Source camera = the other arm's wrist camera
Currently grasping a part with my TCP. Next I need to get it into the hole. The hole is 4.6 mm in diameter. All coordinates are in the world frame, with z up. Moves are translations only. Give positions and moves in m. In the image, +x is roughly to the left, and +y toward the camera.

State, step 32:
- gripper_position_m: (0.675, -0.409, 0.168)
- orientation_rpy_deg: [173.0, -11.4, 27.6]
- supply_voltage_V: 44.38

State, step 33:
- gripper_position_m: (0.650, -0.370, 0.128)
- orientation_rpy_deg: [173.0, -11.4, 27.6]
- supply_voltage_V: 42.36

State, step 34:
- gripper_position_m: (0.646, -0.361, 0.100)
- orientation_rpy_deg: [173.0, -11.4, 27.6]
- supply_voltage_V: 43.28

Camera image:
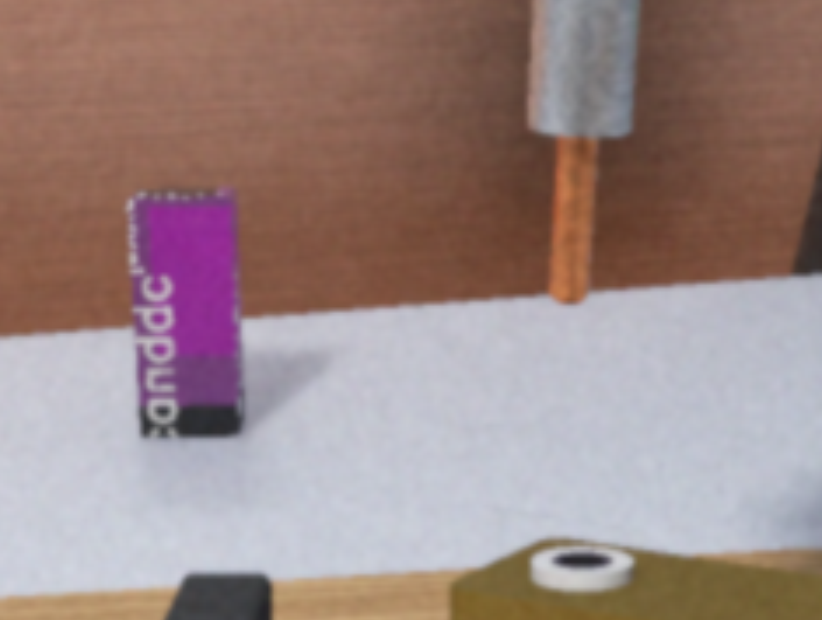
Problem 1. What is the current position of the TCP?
(0.646, -0.361, 0.100)
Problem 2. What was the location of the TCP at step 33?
(0.650, -0.370, 0.128)
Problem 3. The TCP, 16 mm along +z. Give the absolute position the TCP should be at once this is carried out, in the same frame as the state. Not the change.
(0.646, -0.361, 0.116)
